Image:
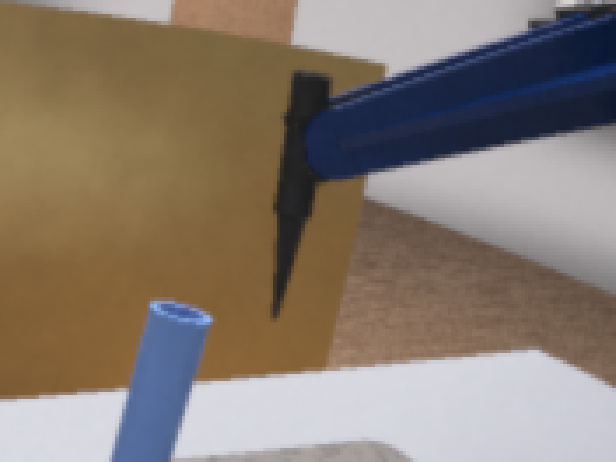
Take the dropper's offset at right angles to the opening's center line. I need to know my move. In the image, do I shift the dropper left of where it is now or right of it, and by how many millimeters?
Left of it, 24.6 mm
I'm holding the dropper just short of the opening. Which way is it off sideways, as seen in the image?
Right.
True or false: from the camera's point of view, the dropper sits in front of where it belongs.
True
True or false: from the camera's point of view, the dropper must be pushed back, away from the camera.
True
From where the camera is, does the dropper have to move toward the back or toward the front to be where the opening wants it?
back
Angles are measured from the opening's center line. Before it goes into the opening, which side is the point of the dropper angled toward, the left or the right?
It's angled toward the right.
